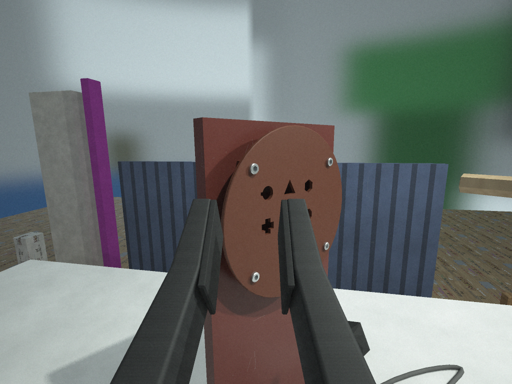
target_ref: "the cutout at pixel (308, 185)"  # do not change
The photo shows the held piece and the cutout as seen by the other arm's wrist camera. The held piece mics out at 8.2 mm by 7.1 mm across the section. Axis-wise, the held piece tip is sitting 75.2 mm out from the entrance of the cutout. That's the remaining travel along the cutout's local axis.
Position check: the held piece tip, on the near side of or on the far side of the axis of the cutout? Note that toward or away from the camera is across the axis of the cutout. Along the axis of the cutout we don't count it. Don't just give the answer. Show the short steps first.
Tip at (461, 182), cutout at (308, 185)
Gap along the axis ≈ 75.2 mm
Pushed straight in, it lands at (316, 170)
Its miss has a component of 5.8 px to the far side
Scale that way ≈ 0.97 px/mm
Offset = 5.8 / 0.97 = 6.0 mm
Answer: Far side

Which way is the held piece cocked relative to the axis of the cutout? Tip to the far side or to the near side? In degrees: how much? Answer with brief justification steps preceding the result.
If it were straight, the held piece would be seen about 79° from end-on
It's seen about 79° from end-on
Its back end leans 79 - 79 = 0°
Answer: 0 degrees

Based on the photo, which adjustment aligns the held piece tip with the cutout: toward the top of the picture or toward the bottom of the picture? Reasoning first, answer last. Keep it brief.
Tip at (461, 182), cutout at (308, 185)
Gap along the axis ≈ 75.2 mm
Pushed straight in, it lands at (316, 170)
Its miss has a component of 16.6 px toward the top of the picture
Scale that way ≈ 1.6 px/mm
Offset = 16.6 / 1.6 = 10.4 mm
Answer: Down

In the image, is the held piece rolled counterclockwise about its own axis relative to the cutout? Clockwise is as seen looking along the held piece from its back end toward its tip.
No

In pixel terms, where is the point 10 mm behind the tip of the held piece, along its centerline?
(492, 185)

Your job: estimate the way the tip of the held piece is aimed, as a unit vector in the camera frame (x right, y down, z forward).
[-0.66, -0.13, 0.74]

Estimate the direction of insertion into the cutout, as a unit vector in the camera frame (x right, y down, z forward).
[-0.66, -0.14, 0.74]

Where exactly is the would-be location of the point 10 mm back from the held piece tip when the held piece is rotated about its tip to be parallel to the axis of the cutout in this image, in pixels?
(492, 185)

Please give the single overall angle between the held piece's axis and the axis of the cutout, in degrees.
0
